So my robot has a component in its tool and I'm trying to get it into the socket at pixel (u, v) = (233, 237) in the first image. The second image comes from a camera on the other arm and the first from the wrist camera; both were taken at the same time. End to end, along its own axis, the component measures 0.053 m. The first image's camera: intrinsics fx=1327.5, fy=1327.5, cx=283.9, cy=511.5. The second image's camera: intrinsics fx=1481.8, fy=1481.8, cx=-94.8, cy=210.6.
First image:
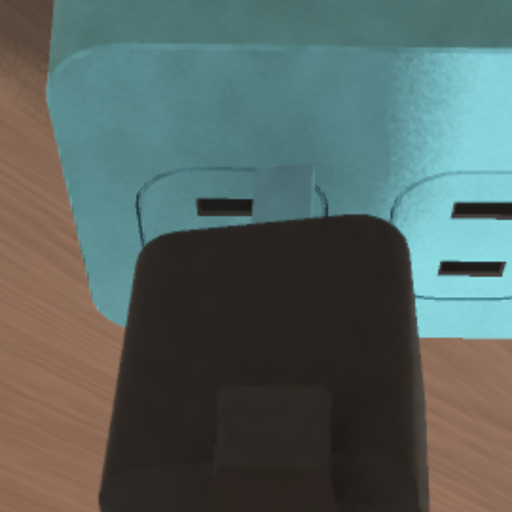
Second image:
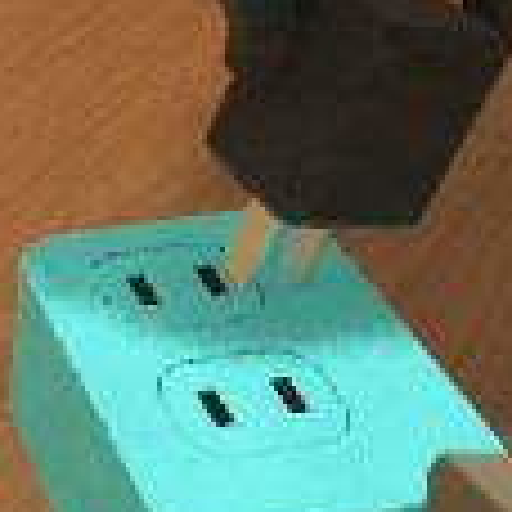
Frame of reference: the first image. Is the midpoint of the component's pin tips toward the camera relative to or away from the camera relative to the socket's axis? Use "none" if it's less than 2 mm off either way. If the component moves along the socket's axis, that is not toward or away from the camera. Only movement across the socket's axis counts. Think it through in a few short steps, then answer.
The first image: tip at (293, 215), socket at (233, 237)
The second image: tip at (260, 280), socket at (177, 285)
Let g be the gap along the axis, d the offset away from the first image's camera, and s the offset to the right in the first image
s ≈ 7.1 mm
In the first image it looks -2.7 mm out along the axis: 0.84 g + 0.55 d - 0.01 s = -2.7
In the second image it looks 13.5 mm across the axis (right is positive): -0.88 d + 0.47 s = 13.5
Solving: g = 4.4 mm, d = -11.5 mm
Answer: Toward

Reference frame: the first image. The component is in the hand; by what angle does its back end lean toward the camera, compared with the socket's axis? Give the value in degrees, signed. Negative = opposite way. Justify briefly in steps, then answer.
If it were straight, the component would be seen about 56° from end-on
It's seen about 39° from end-on
Its back end leans 56 - 39 = 17° toward the camera, so its tip points away from the camera
Answer: 17

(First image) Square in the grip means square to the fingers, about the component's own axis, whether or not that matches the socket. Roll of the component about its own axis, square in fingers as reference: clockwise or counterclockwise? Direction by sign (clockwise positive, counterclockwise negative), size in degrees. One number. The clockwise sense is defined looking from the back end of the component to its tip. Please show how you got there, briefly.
Across its tip, its midline runs from (266, 218) to (321, 212)
Square in the fingers, that would run from (265, 214) to (321, 216)
So it's rolled about 10° counterclockwise
Answer: -10

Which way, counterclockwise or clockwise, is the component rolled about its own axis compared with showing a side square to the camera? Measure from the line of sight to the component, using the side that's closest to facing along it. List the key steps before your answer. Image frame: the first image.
Across its tip, its midline runs from (266, 218) to (321, 212)
Square to the camera, that would run from (265, 214) to (321, 216)
So it's rolled about 11° counterclockwise
Answer: Counterclockwise

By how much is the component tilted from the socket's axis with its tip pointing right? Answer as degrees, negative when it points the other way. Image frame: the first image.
2

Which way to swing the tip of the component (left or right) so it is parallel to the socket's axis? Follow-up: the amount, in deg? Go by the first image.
Left, 2°

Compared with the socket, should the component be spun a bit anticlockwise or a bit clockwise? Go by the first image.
clockwise

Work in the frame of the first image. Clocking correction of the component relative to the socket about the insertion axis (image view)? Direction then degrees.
CW 10 deg
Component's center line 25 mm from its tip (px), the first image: (286, 374)
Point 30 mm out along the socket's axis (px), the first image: (228, 462)
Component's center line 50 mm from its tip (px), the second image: (393, 14)
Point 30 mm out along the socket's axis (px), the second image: (201, 138)
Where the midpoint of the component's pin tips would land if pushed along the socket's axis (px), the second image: (256, 301)
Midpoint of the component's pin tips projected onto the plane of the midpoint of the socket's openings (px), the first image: (293, 181)

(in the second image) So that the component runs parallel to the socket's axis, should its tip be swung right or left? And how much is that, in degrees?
Right, 13°
